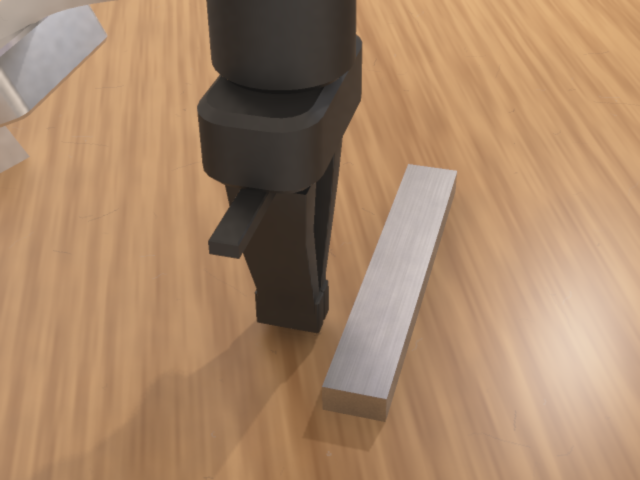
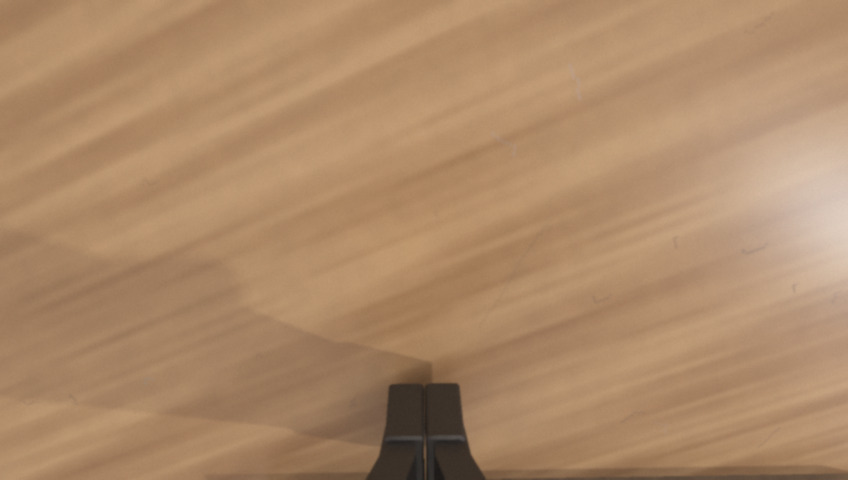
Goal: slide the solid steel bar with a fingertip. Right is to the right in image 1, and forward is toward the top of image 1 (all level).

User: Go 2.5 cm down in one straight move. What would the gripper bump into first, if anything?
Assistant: The table
